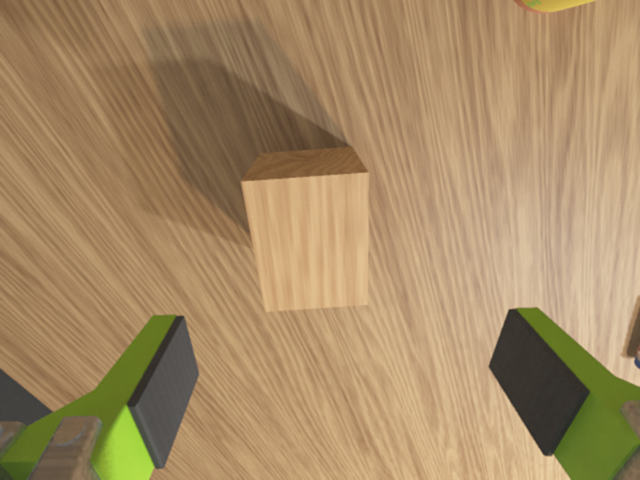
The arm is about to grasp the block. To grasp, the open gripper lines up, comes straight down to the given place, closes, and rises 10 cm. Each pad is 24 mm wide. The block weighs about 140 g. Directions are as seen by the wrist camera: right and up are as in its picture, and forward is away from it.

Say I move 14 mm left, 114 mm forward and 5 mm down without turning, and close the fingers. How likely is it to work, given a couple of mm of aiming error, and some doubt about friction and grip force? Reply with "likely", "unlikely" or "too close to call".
unlikely
